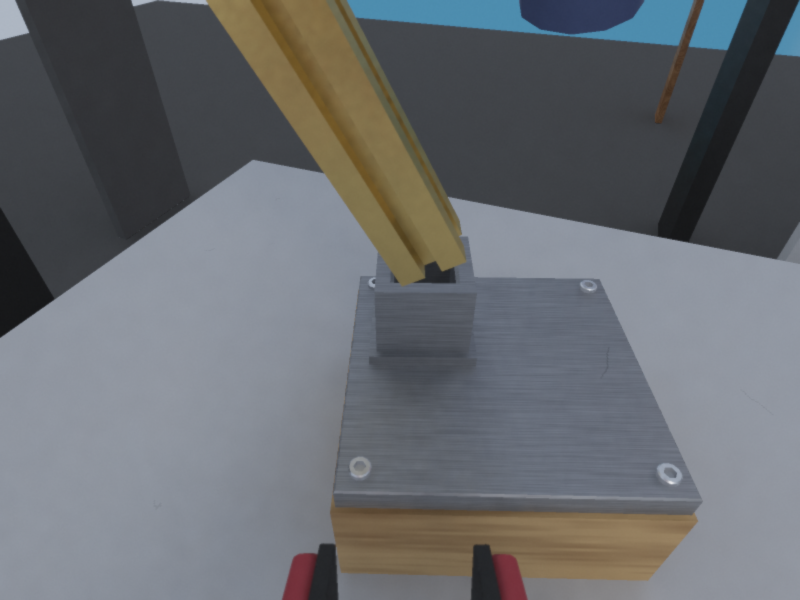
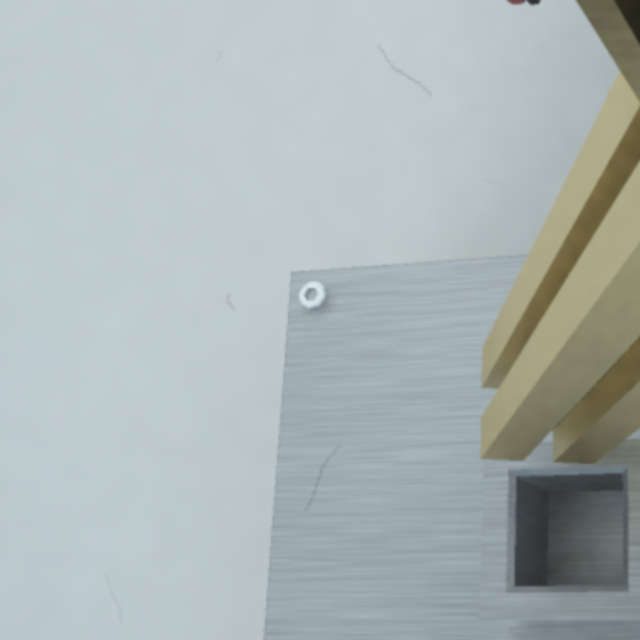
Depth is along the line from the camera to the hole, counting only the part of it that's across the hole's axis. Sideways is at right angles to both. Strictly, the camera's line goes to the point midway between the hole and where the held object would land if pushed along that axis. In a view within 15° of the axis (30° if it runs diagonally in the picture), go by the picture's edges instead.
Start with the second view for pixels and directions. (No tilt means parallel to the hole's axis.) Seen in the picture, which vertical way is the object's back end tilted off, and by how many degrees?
Up, 17.1°
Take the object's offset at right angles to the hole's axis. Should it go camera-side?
Yes.
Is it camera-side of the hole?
No.
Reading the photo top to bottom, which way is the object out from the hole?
Toward the top
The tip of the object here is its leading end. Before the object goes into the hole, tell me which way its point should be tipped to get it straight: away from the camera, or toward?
Toward
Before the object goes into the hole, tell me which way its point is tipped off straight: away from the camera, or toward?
Away
